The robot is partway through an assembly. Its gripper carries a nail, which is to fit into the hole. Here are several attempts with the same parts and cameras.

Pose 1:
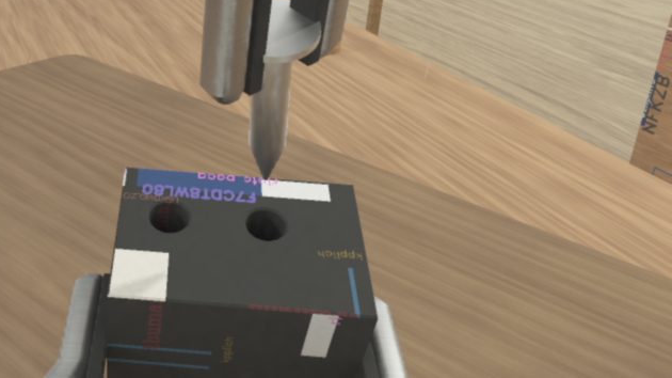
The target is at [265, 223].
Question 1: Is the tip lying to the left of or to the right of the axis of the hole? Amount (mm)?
1.4 mm left
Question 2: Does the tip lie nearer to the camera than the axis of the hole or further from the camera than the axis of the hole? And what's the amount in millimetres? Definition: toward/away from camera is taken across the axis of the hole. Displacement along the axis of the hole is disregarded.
1.5 mm nearer
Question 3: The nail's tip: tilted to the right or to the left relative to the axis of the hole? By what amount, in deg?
4.8° right
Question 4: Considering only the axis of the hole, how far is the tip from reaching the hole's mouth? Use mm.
11.2 mm

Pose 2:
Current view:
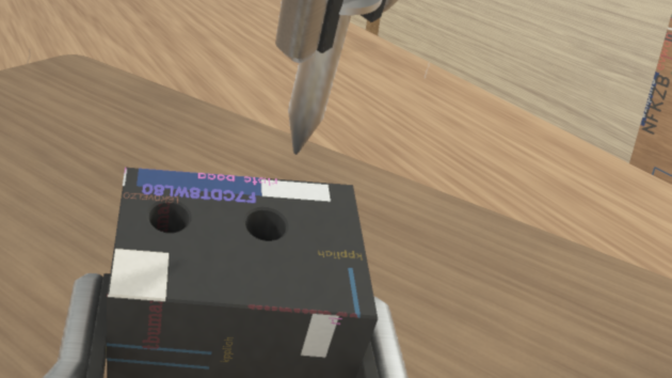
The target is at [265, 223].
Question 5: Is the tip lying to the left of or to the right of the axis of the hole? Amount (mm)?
2.2 mm right
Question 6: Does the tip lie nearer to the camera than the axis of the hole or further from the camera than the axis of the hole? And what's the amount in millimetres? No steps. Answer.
3.1 mm further
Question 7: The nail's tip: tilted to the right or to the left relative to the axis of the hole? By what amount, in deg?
1.5° left
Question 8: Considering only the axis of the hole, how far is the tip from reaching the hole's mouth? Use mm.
13.1 mm

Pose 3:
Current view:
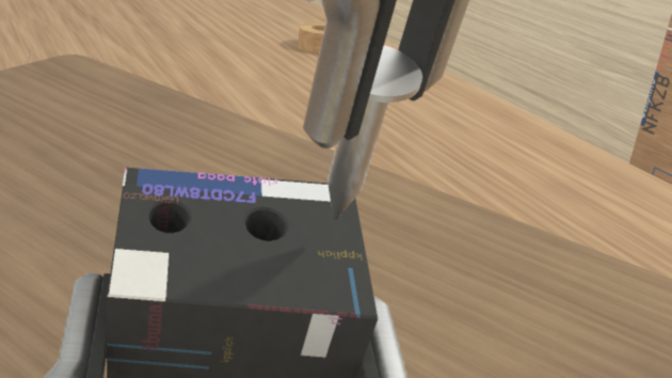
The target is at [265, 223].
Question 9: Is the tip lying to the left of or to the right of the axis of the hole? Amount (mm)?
9.9 mm right
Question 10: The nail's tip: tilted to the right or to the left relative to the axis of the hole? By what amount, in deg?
0.0°
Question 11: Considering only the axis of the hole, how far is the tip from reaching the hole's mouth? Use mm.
3.9 mm

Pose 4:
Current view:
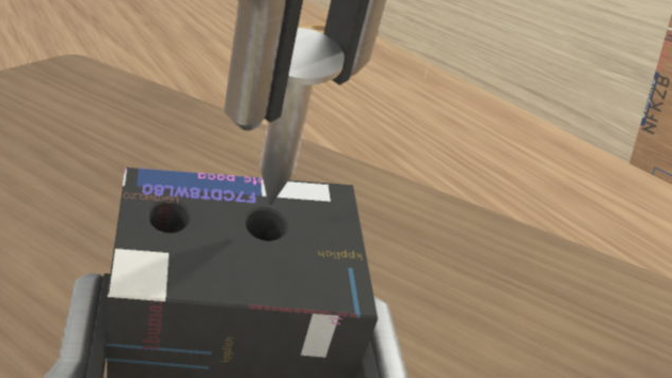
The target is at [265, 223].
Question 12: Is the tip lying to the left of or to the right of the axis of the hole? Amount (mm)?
0.0 mm
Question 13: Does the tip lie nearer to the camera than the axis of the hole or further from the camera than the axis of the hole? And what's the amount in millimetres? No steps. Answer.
0.0 mm
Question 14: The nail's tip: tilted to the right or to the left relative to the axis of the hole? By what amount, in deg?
0.0°
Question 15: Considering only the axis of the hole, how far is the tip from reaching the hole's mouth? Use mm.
4.7 mm

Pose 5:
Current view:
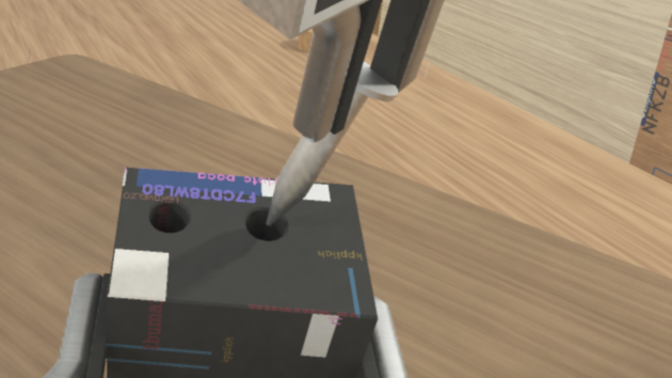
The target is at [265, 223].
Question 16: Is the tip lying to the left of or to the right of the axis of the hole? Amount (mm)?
0.4 mm right
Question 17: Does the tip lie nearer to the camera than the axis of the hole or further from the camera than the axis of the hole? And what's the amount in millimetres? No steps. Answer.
0.3 mm nearer
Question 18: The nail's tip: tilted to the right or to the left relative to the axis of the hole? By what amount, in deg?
17.4° left
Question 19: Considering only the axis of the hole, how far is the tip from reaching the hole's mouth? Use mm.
0.3 mm

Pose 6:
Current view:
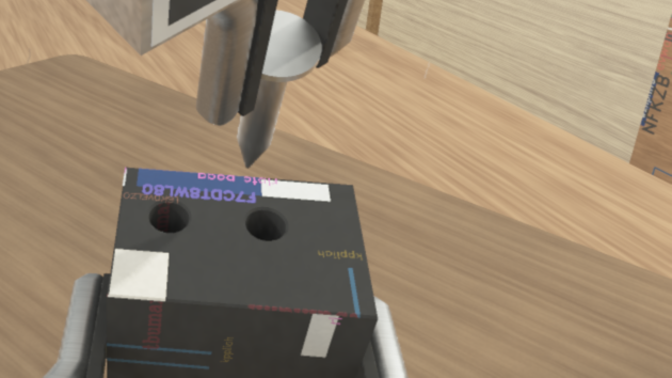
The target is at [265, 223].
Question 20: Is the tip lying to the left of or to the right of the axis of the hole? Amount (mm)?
4.3 mm left
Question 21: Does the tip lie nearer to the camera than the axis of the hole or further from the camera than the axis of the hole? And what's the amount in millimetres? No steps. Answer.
3.4 mm further
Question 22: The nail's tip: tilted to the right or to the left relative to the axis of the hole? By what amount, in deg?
2.4° left
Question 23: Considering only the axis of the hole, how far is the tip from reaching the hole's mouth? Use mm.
8.1 mm
